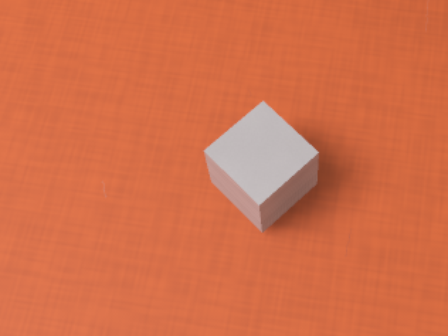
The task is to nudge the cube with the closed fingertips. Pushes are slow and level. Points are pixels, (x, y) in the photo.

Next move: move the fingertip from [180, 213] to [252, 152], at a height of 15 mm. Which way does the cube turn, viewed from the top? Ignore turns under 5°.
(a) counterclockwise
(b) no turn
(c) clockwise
c
